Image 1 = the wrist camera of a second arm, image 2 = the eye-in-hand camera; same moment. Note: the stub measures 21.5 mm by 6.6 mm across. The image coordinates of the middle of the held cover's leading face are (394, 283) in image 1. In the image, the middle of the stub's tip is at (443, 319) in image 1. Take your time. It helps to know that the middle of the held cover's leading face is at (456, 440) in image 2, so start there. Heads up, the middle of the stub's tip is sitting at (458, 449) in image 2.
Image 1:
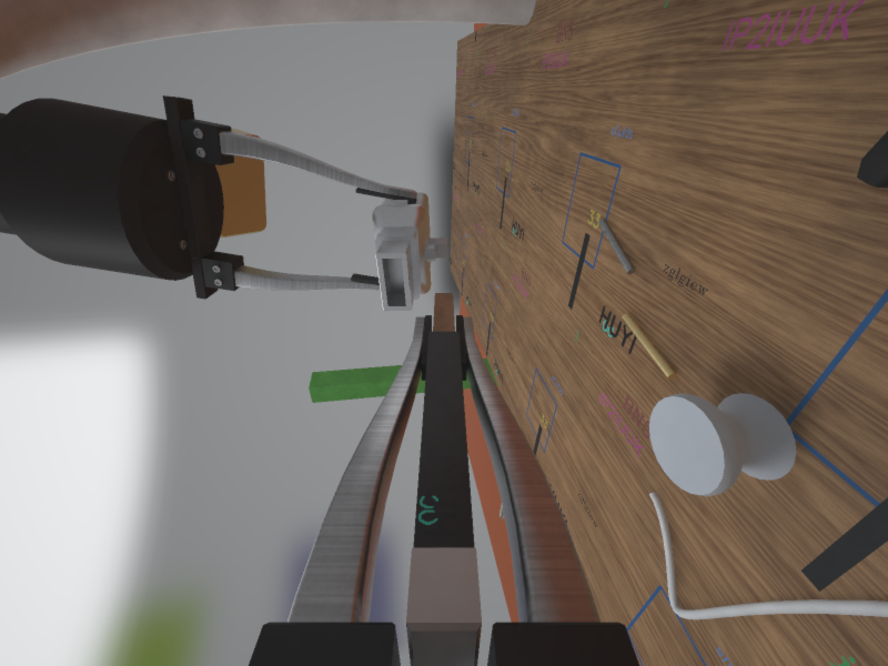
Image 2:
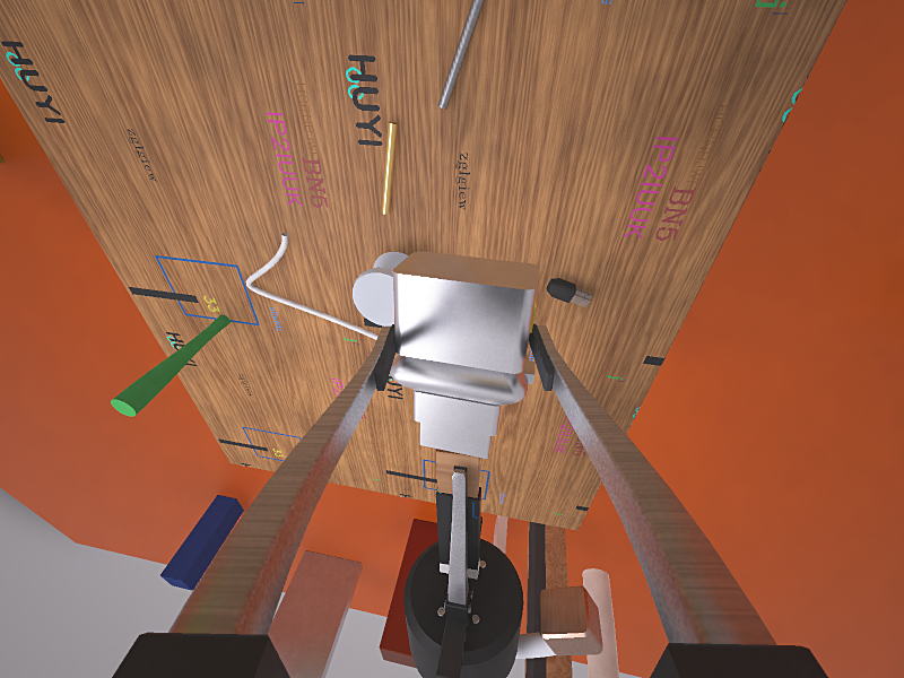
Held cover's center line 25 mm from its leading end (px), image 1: (400, 261)
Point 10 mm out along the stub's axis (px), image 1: (443, 307)
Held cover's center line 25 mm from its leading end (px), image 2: (459, 392)
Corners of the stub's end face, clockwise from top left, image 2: (438, 441), (480, 447), (478, 457), (435, 451)
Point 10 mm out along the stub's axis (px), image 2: (457, 434)
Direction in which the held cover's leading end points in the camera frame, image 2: [-0.05, 0.87, 0.49]
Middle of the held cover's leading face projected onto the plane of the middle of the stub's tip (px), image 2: (457, 485)
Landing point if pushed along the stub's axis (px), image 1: (386, 310)
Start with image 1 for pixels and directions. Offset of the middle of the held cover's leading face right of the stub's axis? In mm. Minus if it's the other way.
-22.2
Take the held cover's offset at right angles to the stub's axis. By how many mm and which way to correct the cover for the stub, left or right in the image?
22.2 mm right
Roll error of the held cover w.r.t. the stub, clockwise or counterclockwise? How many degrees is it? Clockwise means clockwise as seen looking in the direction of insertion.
1.6° clockwise
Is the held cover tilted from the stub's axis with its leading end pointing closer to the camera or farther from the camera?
Farther
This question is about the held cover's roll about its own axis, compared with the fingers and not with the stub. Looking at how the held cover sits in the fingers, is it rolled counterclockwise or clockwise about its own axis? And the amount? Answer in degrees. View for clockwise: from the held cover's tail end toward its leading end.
11.6° clockwise
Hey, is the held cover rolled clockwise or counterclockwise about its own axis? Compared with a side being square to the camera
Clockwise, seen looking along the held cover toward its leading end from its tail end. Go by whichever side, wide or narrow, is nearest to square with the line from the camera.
Clockwise
